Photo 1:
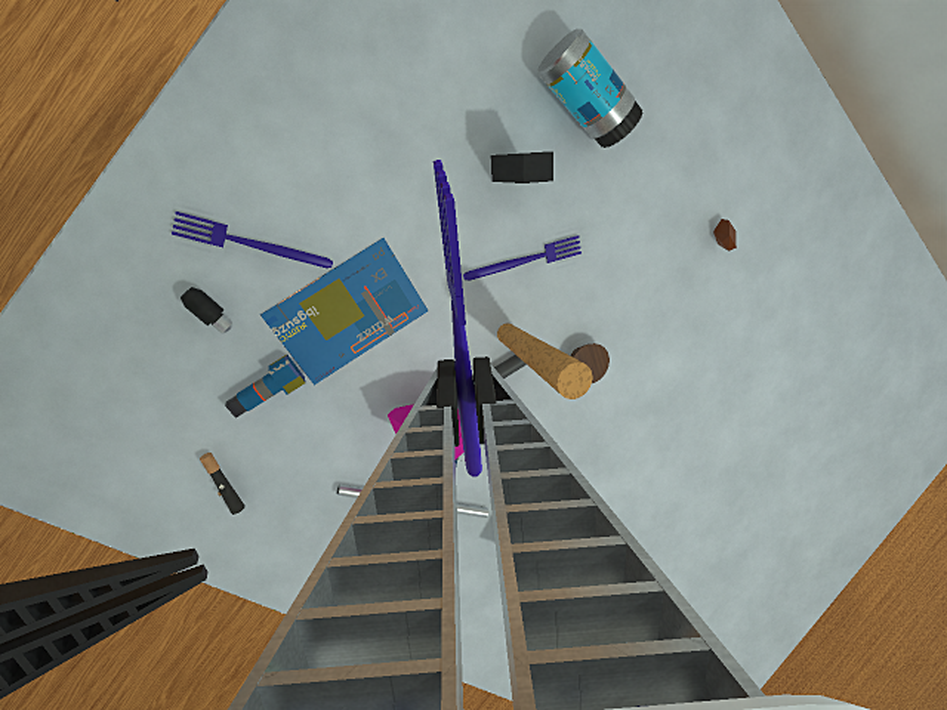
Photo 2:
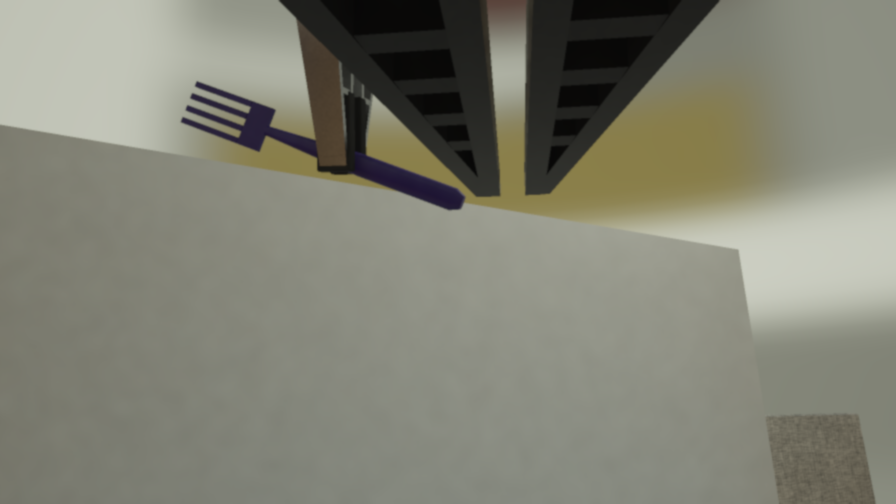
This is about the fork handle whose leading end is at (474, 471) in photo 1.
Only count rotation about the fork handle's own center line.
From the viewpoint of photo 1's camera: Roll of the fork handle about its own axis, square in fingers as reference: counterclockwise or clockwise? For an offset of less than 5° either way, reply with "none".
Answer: counterclockwise
